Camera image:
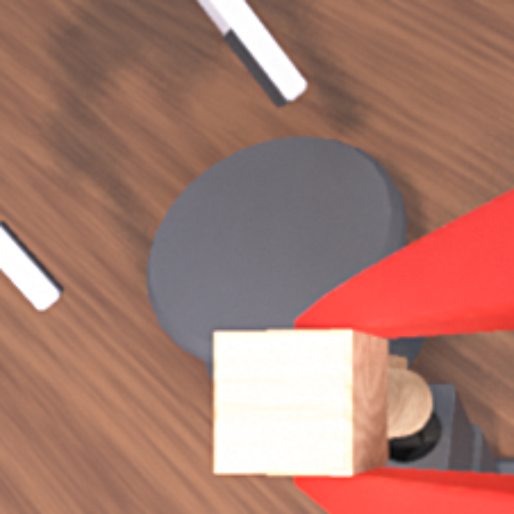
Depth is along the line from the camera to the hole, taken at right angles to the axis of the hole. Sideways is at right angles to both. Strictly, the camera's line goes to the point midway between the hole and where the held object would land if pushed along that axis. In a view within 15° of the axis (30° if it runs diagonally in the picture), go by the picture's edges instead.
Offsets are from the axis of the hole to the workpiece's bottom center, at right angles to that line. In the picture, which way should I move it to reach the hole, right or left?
left
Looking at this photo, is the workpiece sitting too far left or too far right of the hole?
It's sitting too far right.
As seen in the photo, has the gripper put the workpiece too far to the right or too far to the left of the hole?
It has put it too far to the right.
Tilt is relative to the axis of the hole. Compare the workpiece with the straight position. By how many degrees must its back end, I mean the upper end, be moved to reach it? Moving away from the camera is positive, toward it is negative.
+28°
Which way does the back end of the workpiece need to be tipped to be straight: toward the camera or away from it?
The back end needs to be tipped away from the camera.
